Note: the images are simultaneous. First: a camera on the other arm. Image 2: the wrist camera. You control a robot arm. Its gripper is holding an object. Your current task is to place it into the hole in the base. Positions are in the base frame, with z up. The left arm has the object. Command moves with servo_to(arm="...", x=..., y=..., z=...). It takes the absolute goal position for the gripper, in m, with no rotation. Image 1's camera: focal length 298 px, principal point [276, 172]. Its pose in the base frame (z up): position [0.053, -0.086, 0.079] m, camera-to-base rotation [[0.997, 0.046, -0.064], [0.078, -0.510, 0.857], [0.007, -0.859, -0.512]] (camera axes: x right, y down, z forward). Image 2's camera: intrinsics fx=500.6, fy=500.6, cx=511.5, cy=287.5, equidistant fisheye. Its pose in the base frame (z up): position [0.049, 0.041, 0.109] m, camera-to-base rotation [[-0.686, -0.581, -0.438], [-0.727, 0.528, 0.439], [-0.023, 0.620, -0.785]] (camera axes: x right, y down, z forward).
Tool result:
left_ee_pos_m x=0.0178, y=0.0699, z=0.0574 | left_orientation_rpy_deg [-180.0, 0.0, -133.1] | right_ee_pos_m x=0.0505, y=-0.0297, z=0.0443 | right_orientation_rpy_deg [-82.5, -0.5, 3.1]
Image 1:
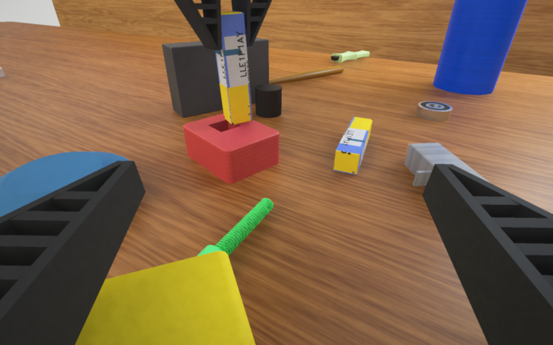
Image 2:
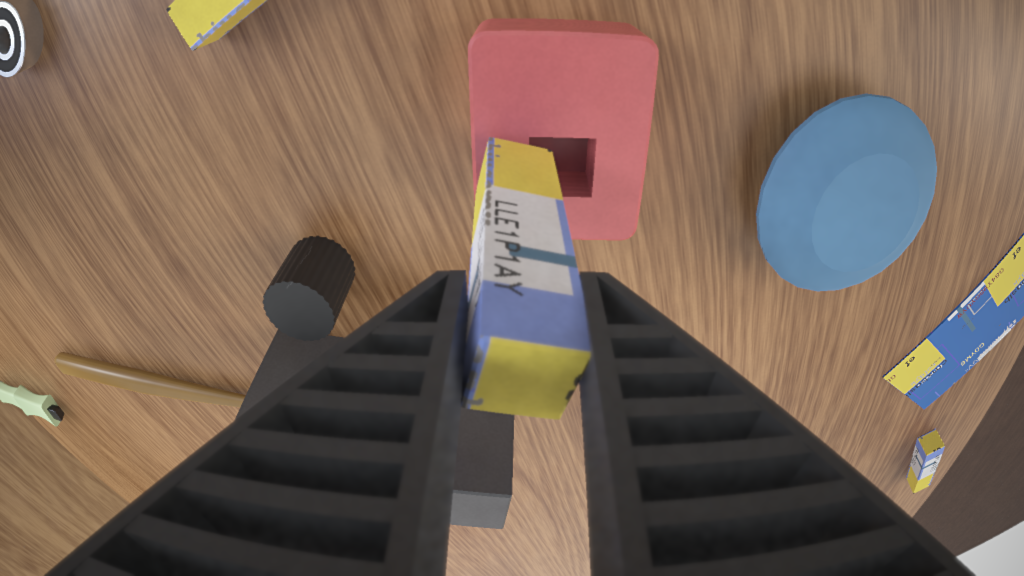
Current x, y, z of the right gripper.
x=0.0505, y=-0.0297, z=0.0443
